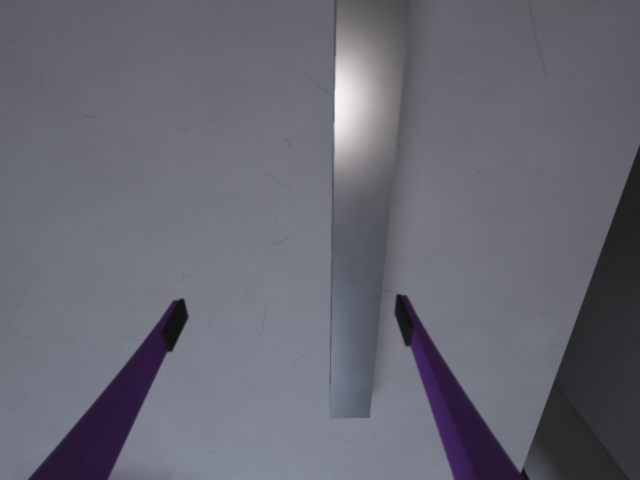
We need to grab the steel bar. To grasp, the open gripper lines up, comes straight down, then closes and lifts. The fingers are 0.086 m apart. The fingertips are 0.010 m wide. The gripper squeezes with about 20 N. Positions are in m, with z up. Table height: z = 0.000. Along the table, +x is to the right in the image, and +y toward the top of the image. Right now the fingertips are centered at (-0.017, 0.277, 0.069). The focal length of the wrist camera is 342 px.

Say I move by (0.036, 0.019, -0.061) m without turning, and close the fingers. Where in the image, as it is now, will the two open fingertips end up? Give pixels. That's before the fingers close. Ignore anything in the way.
(282, 207) and (439, 204)

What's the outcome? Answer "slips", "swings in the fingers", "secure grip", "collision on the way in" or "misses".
swings in the fingers
